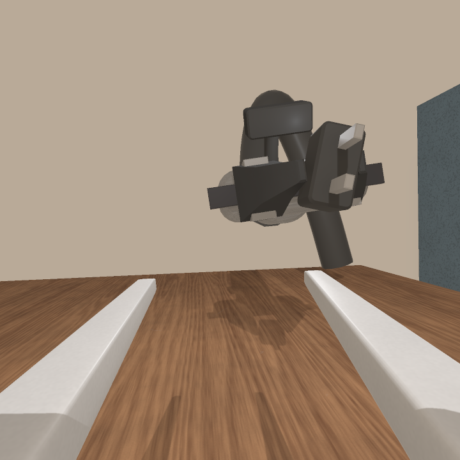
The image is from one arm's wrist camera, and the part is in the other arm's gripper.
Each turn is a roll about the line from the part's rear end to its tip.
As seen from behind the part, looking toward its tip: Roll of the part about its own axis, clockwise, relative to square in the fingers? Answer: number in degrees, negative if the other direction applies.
-19.9

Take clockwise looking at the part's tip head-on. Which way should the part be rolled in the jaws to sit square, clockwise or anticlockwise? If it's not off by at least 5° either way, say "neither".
Anticlockwise

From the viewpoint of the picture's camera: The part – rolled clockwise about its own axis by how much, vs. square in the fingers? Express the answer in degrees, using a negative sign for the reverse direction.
19.9

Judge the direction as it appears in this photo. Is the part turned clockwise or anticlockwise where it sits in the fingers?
Clockwise
